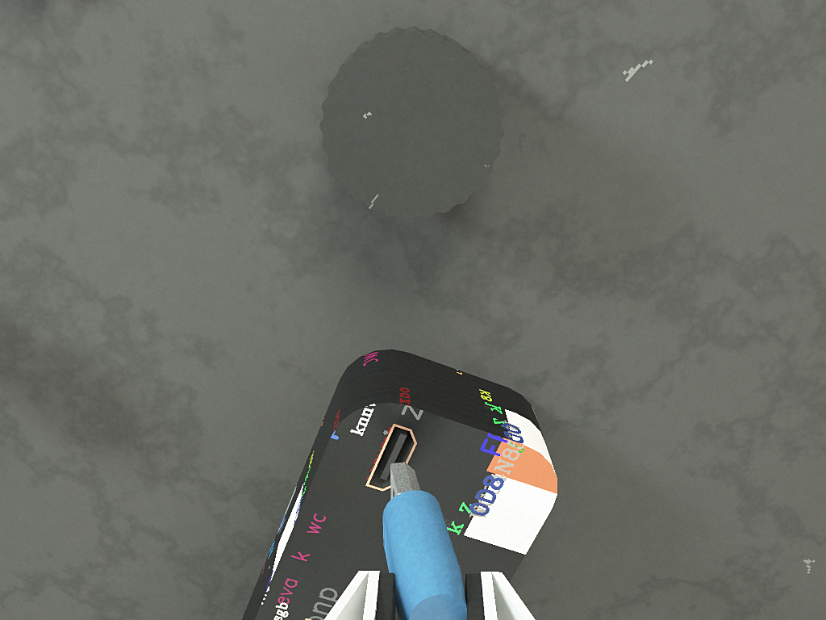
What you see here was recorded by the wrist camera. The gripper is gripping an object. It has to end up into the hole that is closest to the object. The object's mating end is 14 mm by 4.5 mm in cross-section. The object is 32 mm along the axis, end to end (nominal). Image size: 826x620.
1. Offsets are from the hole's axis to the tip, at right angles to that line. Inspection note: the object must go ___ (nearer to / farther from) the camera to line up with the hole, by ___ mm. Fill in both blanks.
Nearer to, 1.4 mm
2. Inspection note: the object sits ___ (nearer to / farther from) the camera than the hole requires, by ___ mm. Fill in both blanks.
Farther from, 1.4 mm
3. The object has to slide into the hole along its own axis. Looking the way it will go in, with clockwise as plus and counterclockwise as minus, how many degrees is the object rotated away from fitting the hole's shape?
-22°
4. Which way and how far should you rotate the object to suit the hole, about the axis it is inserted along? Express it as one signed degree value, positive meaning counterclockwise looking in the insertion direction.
-22°
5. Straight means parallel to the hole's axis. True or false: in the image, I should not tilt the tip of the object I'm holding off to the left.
True
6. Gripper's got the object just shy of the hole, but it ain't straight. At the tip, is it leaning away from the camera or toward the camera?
Toward
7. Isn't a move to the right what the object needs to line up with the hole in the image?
No
